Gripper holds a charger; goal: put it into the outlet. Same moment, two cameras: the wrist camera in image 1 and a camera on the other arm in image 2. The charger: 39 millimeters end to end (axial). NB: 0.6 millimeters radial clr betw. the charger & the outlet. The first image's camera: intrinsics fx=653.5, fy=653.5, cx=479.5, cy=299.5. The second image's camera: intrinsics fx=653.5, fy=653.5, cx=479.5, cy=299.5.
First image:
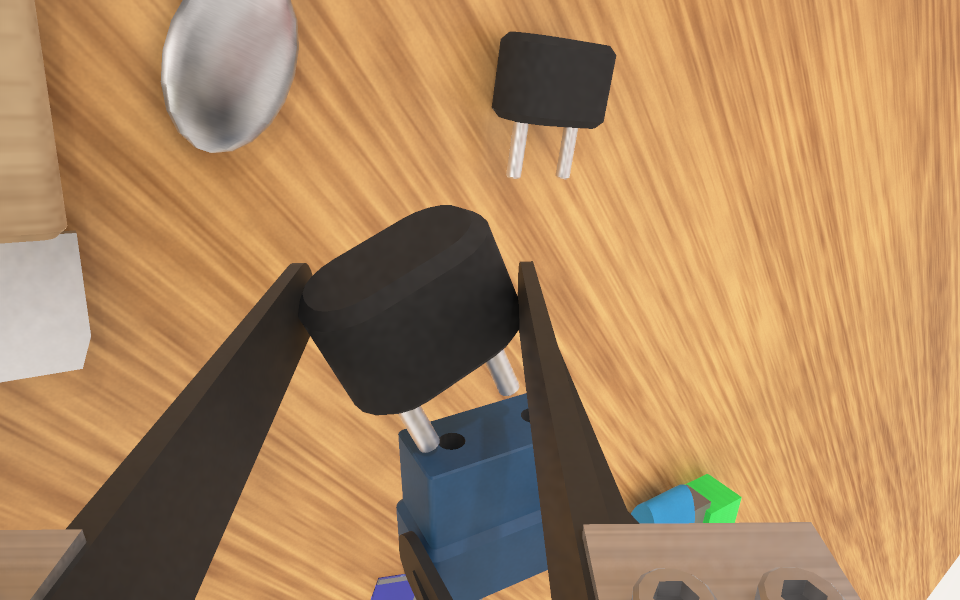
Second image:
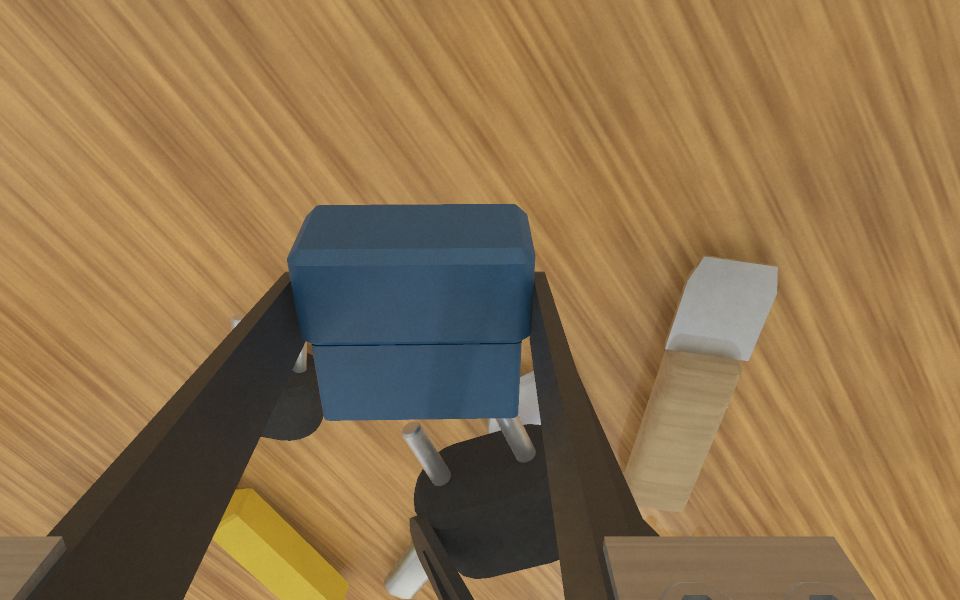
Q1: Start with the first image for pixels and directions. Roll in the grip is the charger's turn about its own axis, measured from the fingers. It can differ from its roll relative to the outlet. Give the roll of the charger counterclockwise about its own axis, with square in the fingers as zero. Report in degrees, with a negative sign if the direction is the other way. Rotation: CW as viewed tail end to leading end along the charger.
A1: 29
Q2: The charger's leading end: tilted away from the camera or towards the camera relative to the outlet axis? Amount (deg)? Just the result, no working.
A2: Away, 10°
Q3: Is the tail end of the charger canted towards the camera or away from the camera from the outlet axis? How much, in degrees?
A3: Towards, 10°
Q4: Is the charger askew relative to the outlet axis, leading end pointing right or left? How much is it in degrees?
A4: Right, 20°
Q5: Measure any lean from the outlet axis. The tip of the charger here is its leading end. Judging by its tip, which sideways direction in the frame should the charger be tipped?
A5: Left
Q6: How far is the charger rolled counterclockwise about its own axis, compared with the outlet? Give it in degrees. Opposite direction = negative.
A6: 1
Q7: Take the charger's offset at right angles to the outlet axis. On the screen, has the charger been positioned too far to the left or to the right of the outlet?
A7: It has been positioned too far to the left.
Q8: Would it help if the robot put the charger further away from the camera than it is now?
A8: Yes
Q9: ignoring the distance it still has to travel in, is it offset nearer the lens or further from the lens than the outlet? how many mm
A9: nearer the lens, 3.8 mm
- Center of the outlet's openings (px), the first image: (493, 427)
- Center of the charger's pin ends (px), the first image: (470, 417)
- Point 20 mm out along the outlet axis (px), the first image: (494, 341)
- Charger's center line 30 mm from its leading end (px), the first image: (409, 297)
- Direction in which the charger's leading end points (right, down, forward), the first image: [0.34, 0.77, 0.53]
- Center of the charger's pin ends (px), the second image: (453, 414)
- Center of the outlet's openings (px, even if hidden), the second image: (423, 390)
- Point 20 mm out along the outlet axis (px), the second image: (427, 462)
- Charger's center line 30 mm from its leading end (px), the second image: (506, 506)
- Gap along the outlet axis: 5.3 mm
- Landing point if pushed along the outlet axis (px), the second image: (453, 394)
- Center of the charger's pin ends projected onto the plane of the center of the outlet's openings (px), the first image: (471, 439)
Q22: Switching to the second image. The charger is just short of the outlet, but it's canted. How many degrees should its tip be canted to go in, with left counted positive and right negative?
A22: -22°
